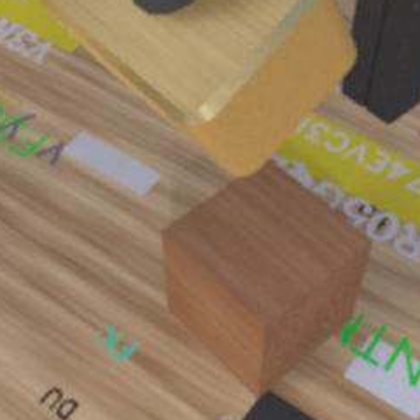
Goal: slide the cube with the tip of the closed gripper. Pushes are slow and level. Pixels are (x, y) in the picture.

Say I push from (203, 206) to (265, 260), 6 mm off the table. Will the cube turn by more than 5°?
Yes
